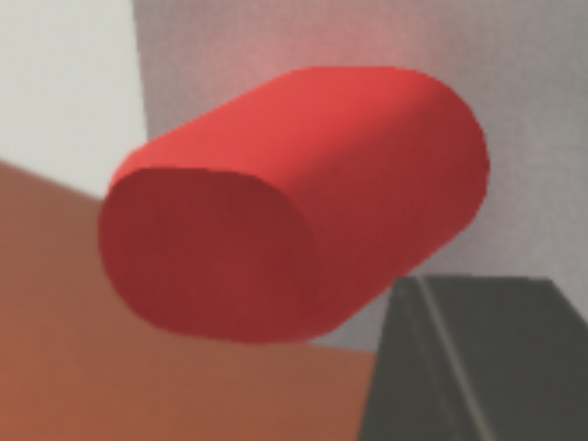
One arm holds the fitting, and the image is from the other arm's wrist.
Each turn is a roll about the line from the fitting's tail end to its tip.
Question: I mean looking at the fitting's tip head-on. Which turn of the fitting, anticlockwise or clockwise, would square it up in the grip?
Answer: Clockwise

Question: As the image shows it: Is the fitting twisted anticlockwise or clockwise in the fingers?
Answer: Anticlockwise

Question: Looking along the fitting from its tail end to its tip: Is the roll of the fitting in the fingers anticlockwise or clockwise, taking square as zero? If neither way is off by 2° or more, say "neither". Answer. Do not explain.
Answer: Clockwise
